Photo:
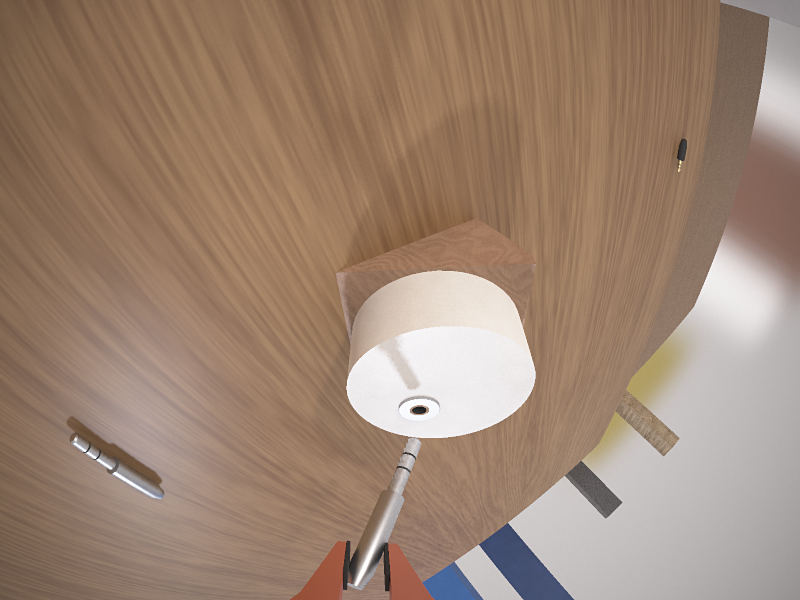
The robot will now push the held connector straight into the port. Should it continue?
Not yet. Tilt the held connector's rear end 19° to the right and 7° further from the camera, pivoting on its tip. Shift the held connector 2 mm to the right and 1 mm further from the camera. Then guide it straight in.
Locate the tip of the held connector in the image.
x=415, y=440
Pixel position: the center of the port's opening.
x=419, y=410
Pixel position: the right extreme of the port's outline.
x=426, y=410
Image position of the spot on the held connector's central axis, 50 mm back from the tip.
x=375, y=538
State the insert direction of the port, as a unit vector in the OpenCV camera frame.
[-0.01, -0.66, 0.75]
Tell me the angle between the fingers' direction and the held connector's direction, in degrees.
45°
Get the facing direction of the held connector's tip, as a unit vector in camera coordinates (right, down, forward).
[0.33, -0.55, 0.76]
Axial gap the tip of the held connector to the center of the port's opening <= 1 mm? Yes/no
No
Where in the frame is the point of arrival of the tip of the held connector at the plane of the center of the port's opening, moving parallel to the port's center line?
x=414, y=409
